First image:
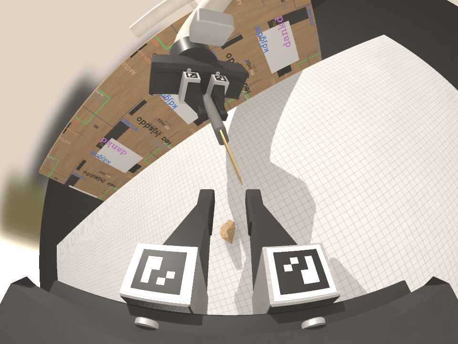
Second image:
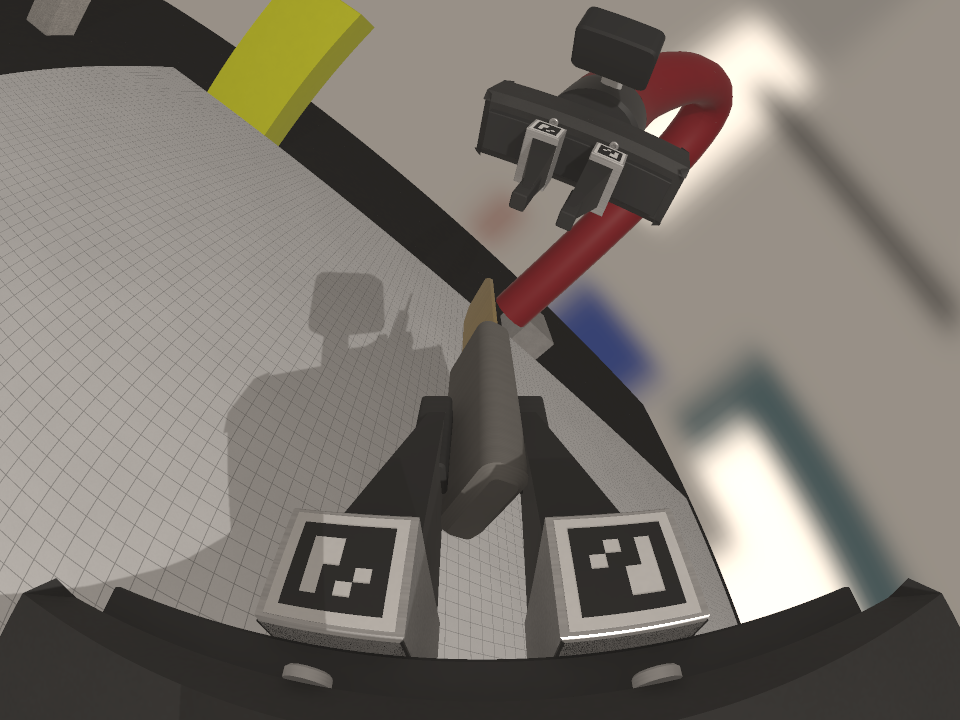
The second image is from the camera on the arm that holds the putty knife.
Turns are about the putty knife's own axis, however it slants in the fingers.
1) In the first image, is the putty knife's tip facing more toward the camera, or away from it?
Toward
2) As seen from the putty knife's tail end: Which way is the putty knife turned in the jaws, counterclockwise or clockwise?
Clockwise
